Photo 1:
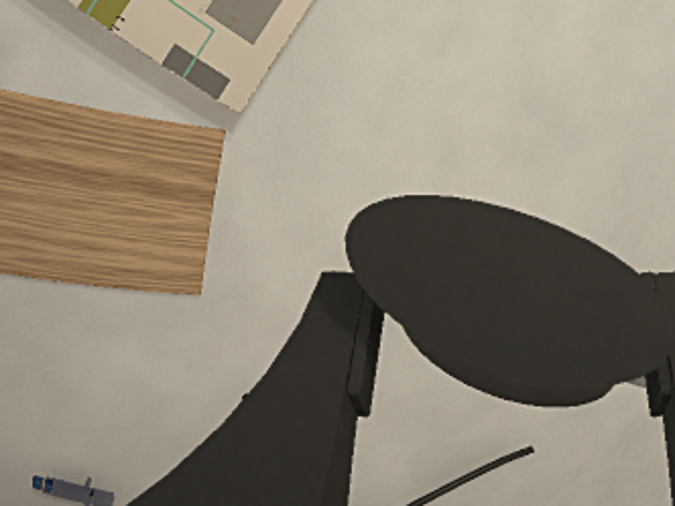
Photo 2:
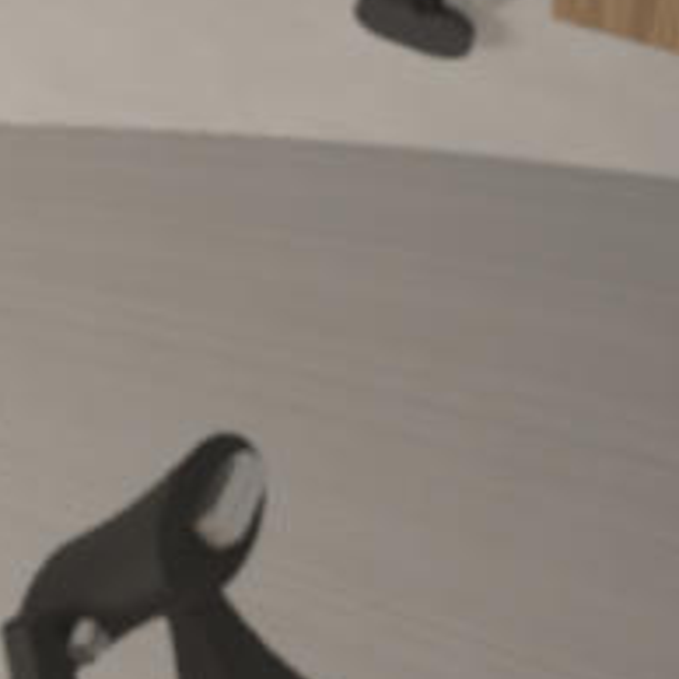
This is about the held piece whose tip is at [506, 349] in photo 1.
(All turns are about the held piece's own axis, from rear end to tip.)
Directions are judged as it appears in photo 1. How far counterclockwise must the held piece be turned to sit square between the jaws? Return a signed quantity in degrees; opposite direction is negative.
22

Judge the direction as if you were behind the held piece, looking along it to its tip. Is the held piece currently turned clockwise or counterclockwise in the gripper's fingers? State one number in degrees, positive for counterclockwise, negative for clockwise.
-22

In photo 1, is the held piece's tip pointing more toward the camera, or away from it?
away

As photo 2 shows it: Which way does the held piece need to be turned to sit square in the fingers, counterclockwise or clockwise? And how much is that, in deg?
22° clockwise

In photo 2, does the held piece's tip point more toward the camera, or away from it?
toward
